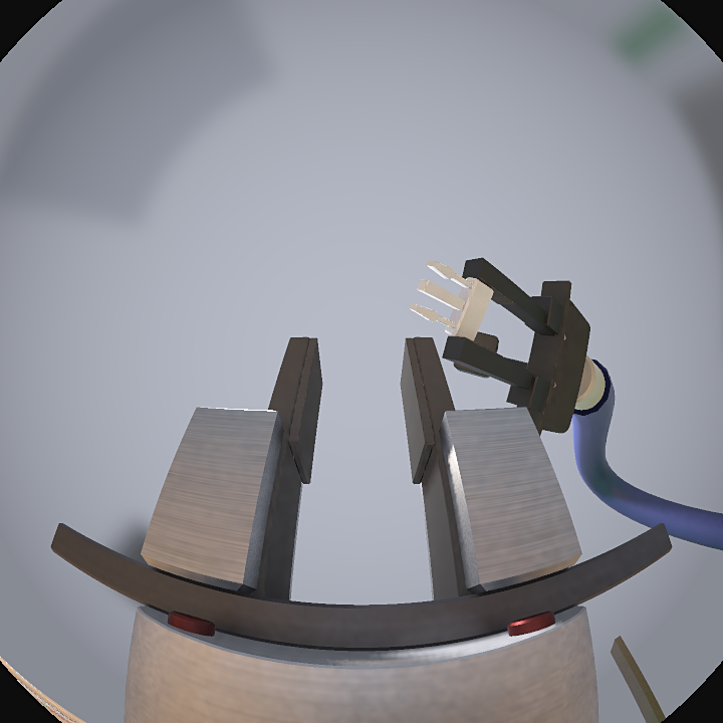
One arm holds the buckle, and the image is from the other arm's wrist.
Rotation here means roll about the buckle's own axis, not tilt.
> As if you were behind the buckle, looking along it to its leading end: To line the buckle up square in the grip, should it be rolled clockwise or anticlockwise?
clockwise
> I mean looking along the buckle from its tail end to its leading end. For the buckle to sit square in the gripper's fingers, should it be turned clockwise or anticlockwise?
clockwise
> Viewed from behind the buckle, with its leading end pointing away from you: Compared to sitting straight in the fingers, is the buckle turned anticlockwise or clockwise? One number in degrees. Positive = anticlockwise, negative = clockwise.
+14
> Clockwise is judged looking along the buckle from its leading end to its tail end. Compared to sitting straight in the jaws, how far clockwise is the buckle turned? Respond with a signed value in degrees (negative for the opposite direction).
+14
